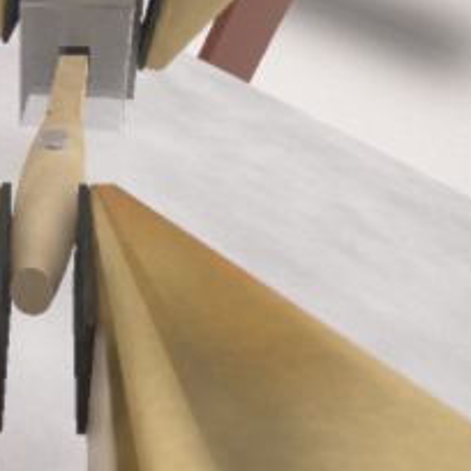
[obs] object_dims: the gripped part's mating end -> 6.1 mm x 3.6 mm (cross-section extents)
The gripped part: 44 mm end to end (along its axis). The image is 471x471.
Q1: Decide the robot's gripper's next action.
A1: It's lined up and straight, so slide it straight in.
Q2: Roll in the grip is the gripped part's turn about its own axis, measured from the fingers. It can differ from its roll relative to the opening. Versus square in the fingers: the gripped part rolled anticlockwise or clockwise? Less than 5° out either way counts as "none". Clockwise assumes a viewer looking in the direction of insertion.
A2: none
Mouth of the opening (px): (73, 71)
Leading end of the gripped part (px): (73, 77)
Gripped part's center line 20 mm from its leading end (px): (58, 153)
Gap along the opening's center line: 1.5 mm
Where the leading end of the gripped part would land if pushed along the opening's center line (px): (74, 73)
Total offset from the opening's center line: 0.2 mm
